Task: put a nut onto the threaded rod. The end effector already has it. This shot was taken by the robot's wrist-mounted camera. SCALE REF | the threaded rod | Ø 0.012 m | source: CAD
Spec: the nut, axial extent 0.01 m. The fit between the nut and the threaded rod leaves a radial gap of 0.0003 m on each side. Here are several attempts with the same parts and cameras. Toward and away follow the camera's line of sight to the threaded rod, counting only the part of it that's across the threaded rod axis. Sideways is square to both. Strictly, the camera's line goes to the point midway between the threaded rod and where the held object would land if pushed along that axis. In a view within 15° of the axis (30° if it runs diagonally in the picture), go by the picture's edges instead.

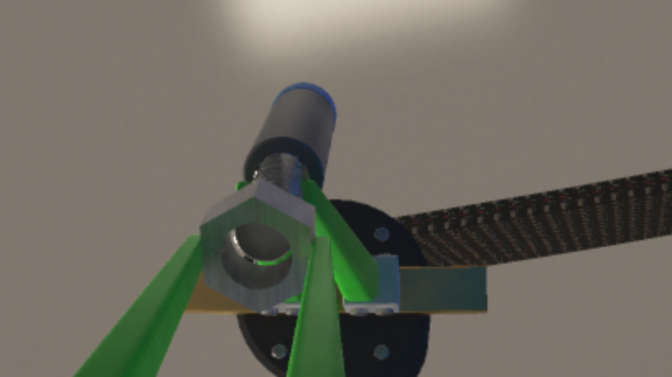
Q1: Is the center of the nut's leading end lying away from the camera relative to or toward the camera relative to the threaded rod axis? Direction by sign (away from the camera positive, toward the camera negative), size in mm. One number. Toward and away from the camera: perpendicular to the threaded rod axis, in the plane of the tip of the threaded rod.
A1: 0.0
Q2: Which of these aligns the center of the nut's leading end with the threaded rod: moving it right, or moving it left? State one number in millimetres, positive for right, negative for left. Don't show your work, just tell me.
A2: 0.0
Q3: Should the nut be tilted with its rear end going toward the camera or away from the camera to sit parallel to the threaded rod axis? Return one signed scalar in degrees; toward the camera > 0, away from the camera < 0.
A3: 0
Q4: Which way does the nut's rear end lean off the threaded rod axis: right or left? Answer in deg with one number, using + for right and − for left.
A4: 0
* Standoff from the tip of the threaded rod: 0.1 mm

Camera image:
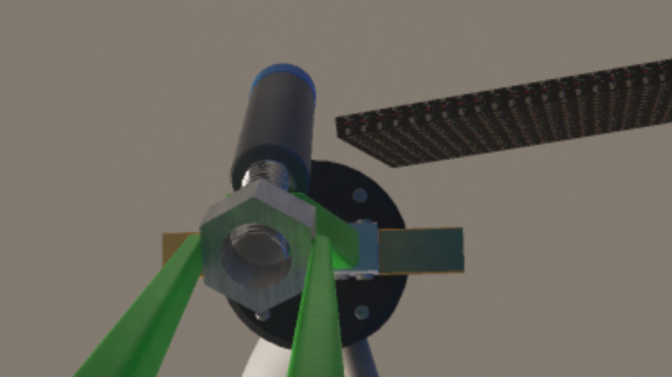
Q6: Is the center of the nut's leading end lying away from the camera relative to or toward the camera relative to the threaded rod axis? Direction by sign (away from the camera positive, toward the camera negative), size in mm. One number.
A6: -6.7
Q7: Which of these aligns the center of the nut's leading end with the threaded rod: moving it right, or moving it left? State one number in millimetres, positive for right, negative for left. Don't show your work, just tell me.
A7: -0.5
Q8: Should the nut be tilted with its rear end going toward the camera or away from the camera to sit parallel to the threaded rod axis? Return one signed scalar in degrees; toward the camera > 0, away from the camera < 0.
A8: -7
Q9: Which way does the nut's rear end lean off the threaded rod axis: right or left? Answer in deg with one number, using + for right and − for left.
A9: -4
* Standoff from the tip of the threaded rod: 1.6 mm

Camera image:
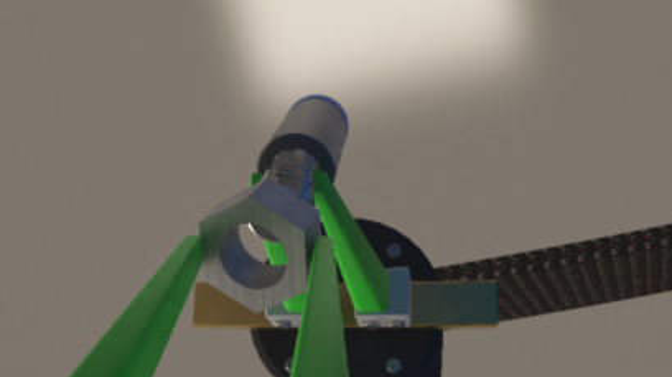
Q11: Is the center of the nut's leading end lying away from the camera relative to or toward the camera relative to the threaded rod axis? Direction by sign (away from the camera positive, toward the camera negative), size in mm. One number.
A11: 1.4
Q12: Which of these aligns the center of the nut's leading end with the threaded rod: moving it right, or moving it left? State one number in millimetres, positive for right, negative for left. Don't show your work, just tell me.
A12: -0.6
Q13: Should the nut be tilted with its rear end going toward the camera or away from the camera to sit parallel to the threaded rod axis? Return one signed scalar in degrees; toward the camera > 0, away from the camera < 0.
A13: 9
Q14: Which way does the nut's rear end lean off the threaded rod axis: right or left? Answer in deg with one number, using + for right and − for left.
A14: -7
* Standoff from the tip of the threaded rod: 7.0 mm

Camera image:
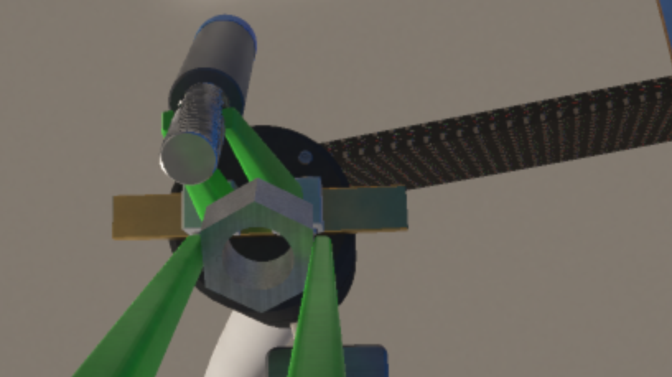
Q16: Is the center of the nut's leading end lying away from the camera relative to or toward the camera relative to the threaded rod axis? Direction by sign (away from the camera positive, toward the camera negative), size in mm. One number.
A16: 4.7
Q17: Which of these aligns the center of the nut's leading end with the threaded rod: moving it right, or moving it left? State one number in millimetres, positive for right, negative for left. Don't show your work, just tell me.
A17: -16.2
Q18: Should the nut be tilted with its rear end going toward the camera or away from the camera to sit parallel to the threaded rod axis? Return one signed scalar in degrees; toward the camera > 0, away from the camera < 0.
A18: 0
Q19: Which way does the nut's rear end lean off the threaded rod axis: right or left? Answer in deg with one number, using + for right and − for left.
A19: -1
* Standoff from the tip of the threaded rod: 15.6 mm

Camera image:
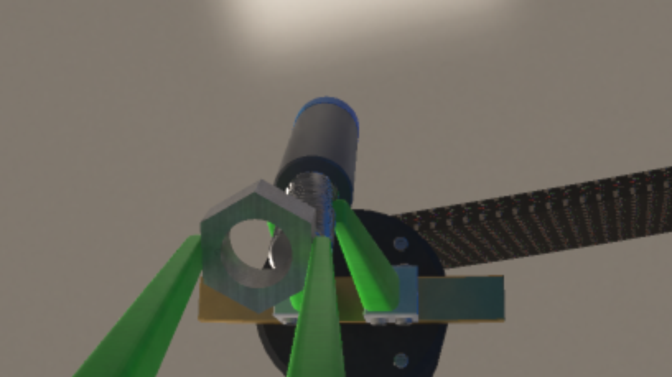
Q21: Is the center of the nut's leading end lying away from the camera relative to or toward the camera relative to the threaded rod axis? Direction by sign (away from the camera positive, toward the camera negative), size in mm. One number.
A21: -2.4
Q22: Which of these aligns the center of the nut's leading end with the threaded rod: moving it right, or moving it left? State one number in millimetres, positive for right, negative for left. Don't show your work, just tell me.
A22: 7.4
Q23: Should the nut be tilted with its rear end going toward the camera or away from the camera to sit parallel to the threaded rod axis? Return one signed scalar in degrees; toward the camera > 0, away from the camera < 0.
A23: -6
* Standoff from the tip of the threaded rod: 1.3 mm

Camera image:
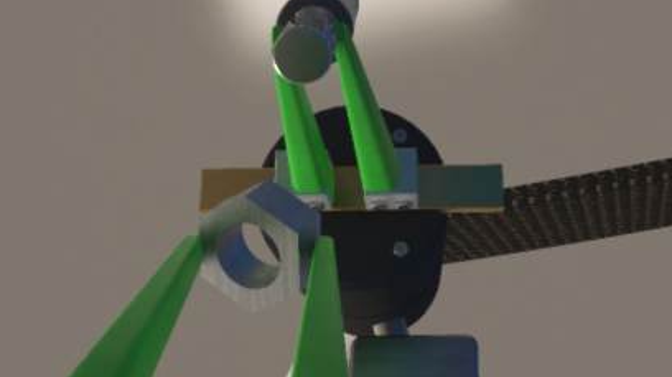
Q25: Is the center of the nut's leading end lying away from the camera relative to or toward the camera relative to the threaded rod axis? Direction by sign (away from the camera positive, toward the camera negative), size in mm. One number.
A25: 29.5
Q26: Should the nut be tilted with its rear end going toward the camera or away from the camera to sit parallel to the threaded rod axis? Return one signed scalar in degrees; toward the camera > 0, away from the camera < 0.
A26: 7
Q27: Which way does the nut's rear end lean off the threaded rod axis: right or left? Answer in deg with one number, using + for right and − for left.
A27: -17
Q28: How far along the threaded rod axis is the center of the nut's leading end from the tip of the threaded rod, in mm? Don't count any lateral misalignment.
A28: Can't tell exactly from nearly end-on: probably 9 to 26 mm. A side view would help.

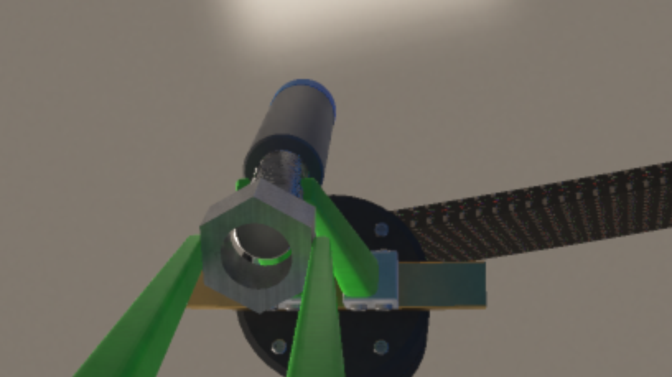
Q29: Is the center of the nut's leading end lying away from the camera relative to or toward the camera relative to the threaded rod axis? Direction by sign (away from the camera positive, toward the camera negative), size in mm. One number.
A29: 0.2
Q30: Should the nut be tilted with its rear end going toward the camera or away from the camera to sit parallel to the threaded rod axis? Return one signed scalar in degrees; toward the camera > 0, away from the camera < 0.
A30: 0
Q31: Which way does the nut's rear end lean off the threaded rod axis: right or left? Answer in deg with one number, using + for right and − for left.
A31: 0
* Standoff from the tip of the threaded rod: 0.6 mm

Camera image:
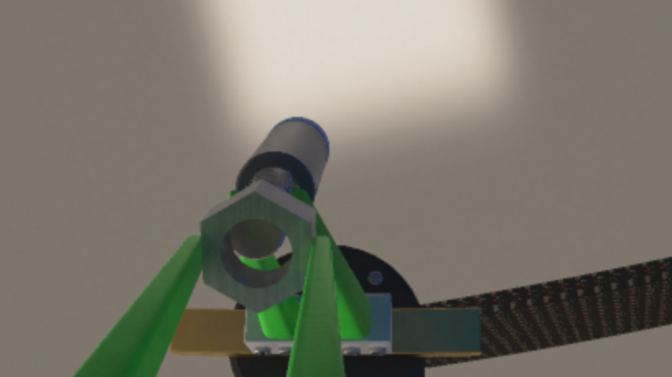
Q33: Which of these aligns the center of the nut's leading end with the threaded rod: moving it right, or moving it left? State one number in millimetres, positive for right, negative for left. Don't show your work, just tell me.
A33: -2.2
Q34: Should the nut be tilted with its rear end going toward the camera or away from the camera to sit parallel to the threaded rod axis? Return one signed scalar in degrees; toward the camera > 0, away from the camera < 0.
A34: 0
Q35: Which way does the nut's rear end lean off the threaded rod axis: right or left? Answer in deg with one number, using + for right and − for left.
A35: 0
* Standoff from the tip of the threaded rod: 2.2 mm
